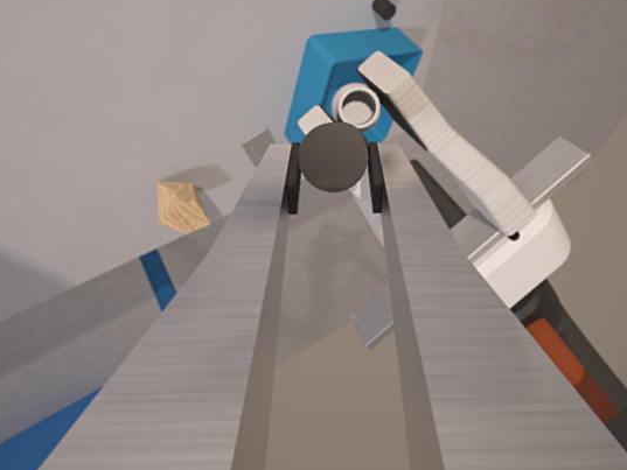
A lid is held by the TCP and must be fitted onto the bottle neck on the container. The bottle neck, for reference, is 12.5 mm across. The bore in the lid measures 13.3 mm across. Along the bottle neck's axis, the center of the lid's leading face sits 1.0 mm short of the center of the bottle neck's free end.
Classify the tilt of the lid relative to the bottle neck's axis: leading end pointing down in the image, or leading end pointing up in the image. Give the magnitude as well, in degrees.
0°
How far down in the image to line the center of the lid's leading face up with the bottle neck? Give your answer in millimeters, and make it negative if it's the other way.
-13.2
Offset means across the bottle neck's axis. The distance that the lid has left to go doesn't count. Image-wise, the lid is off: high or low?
Low
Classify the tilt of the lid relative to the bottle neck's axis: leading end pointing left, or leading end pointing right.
Right
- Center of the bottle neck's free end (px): (359, 107)
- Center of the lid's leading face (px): (339, 152)
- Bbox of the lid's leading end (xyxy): [309, 121, 369, 182]
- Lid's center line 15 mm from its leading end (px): (334, 156)
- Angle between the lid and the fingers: 27°
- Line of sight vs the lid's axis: 6°
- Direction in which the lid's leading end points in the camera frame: [0.07, -0.10, 0.99]
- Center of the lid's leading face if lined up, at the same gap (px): (359, 107)
